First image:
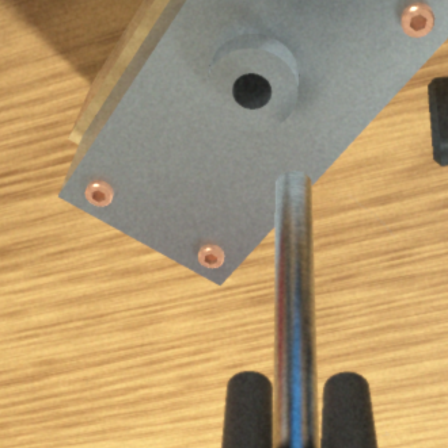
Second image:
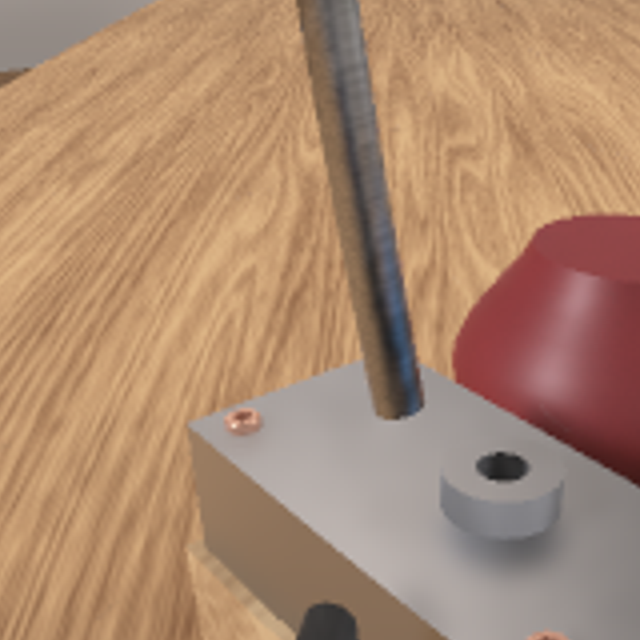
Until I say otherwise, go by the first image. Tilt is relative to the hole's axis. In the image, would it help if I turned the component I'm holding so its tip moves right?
Yes

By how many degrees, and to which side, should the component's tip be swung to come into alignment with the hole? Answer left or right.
3 degrees, right

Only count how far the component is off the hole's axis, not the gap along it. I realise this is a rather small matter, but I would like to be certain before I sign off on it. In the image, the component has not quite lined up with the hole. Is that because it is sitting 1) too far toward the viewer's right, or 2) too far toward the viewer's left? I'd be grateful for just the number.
1

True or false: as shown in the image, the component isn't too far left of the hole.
True

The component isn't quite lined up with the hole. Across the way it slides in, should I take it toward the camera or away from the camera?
toward

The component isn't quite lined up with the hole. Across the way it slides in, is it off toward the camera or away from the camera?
away

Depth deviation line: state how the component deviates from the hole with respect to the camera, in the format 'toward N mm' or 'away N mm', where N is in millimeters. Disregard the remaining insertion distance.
away 9.2 mm

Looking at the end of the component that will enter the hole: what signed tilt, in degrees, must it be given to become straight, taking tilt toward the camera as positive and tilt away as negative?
-8°

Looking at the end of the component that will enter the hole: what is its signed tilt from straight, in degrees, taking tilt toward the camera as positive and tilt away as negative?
8°
